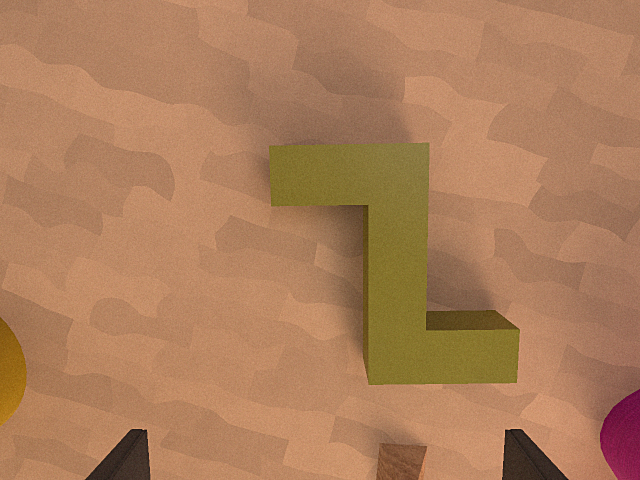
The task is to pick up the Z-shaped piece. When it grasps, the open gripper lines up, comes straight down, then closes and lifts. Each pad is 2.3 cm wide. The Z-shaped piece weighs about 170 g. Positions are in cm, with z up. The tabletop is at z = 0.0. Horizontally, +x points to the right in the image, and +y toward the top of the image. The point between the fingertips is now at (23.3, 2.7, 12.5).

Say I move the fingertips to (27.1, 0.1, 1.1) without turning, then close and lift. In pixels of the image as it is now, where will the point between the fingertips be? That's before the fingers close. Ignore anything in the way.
(394, 369)

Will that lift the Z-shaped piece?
No

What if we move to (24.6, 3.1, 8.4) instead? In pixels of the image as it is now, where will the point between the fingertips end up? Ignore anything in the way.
(360, 383)

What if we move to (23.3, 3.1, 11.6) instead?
(325, 435)

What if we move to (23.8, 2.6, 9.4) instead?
(339, 410)
